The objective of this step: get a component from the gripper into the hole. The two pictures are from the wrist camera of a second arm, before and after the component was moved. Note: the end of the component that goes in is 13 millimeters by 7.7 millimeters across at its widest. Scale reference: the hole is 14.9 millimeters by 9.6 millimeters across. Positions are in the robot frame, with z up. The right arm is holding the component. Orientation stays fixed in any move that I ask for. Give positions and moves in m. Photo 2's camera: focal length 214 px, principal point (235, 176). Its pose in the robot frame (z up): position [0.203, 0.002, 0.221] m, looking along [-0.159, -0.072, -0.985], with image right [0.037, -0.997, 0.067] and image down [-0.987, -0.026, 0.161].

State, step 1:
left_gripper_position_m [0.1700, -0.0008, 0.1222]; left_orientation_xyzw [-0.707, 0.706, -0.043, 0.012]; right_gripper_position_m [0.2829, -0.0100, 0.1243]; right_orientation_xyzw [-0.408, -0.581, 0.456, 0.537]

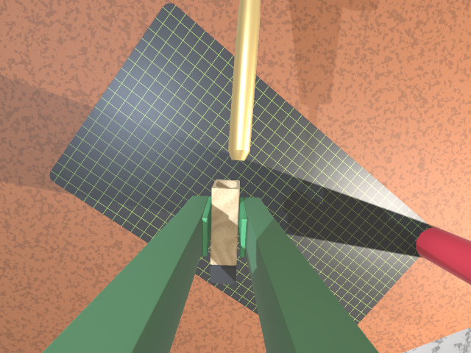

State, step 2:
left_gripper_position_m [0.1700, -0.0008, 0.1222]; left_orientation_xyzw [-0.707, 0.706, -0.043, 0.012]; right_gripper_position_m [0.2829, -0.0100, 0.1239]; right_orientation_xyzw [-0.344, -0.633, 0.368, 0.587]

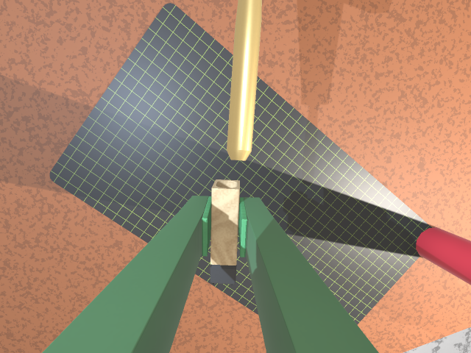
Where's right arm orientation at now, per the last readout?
[-0.344, -0.633, 0.368, 0.587]
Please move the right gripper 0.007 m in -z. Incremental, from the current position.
[0.0000, 0.0000, -0.0070]
